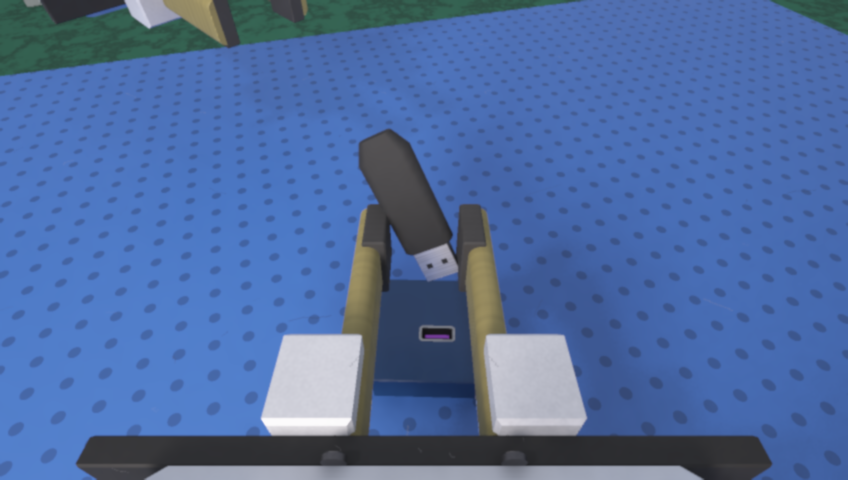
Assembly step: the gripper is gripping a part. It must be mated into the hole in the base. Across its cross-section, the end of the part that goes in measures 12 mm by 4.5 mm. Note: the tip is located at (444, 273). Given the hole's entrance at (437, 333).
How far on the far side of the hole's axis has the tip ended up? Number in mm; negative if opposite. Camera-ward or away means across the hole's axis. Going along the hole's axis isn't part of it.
0.2
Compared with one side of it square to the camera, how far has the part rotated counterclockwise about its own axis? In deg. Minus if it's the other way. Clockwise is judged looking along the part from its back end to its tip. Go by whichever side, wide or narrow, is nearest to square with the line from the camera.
-16
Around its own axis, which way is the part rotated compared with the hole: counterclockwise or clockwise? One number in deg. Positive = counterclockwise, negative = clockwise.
2
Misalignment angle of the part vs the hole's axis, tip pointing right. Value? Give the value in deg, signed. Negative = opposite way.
26
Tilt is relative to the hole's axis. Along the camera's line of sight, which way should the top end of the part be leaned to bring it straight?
Toward the camera
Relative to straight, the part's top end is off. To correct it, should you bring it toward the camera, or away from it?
toward
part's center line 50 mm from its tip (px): (375, 139)
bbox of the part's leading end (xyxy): [427, 263, 460, 282]
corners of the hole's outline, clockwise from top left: (421, 327), (452, 328), (452, 339), (421, 338)
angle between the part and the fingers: 104°
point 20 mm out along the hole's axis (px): (438, 306)
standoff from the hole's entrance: 40.3 mm
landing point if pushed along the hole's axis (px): (441, 333)
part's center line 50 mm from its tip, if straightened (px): (450, 151)
